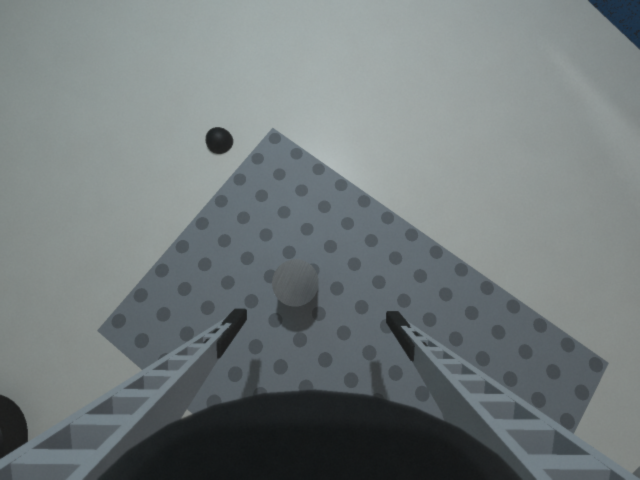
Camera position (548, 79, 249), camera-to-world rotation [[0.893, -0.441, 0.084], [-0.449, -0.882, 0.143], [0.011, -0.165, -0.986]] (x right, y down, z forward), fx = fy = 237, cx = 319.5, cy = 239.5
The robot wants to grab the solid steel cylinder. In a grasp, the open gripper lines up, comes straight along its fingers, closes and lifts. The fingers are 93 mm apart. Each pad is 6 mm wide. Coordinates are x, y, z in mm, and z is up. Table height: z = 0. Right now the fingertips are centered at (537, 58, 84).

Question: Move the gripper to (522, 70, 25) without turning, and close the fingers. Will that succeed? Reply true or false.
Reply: false

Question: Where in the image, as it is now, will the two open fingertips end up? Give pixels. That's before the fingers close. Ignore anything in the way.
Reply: (246, 300) and (347, 302)

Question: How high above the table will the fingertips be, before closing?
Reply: 25 mm
